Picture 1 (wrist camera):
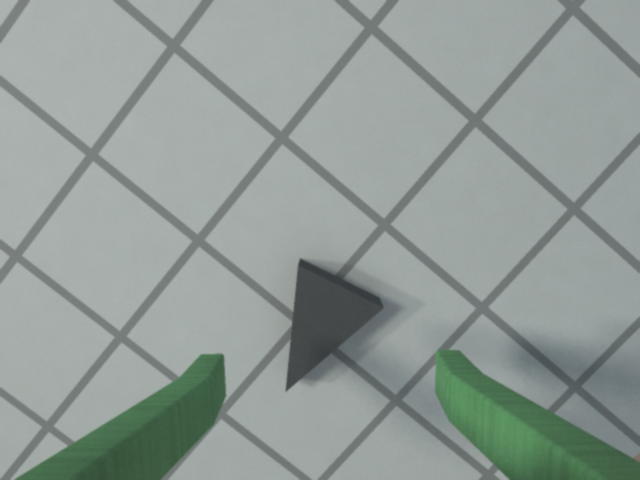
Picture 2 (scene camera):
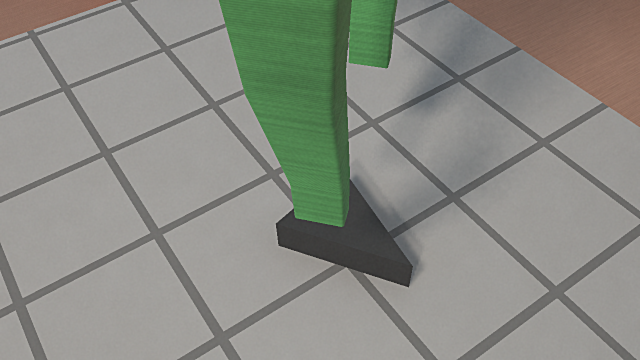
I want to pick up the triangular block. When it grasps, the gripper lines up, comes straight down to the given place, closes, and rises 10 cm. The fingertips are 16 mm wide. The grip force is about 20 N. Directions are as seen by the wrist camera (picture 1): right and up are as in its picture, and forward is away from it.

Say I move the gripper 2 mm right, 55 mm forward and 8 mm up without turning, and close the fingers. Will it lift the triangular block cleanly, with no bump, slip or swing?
Yes

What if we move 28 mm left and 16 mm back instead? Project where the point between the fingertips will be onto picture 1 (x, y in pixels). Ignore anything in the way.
[237, 389]

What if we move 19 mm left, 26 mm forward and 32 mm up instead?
[278, 272]

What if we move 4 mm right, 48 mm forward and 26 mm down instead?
[337, 403]

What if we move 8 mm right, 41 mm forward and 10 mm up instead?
[346, 321]
